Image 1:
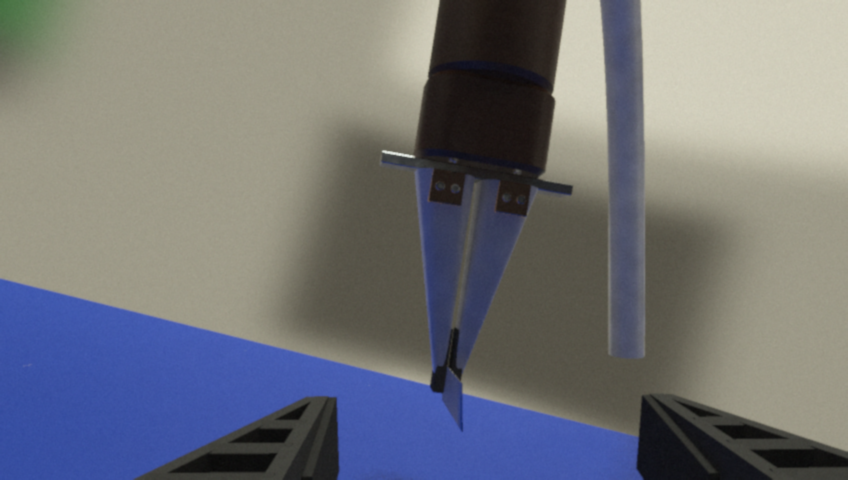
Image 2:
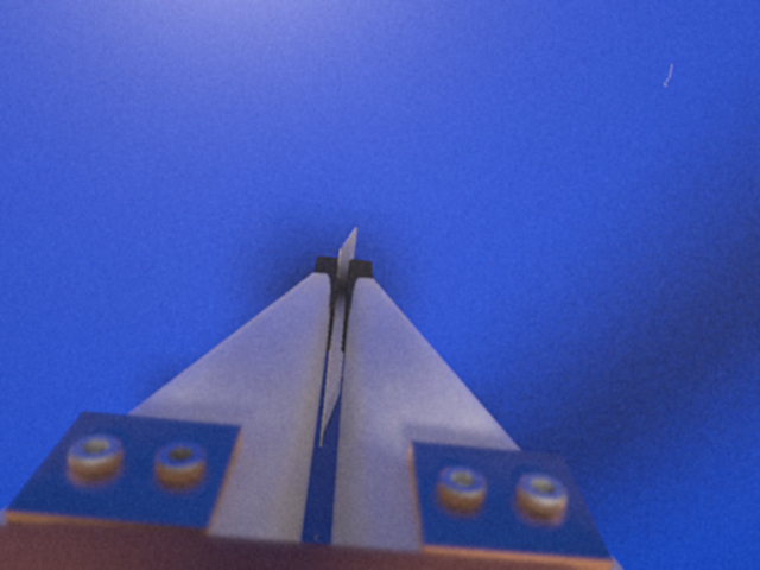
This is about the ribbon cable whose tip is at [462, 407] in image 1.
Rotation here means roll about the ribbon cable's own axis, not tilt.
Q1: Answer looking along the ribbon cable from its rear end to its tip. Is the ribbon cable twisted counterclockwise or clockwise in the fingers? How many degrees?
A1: Clockwise, 9 deg
